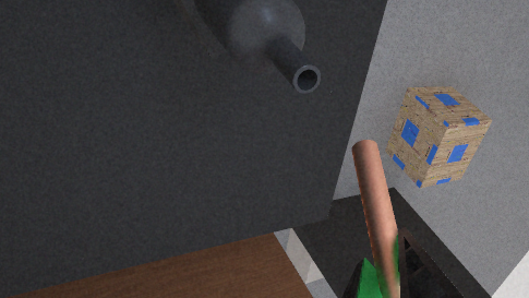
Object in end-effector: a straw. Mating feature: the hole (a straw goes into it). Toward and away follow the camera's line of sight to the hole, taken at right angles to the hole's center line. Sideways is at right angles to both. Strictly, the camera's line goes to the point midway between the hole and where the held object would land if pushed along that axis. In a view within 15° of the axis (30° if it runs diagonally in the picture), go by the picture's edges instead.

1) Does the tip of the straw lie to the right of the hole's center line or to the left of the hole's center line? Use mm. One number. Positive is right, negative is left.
-1
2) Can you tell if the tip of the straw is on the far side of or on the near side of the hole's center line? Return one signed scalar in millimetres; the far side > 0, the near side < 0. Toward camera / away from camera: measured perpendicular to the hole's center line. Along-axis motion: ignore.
-13
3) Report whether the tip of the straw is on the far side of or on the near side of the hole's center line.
near side
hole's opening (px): (307, 80)
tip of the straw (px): (364, 148)
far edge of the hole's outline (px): (313, 86)
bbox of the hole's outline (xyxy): [297, 69, 317, 90]
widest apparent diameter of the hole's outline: 22 px
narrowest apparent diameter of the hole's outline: 18 px
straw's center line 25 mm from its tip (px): (375, 199)
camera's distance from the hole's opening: 22.8 cm
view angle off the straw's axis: 53.2 degrees
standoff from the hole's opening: 69 mm
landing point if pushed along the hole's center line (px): (291, 65)
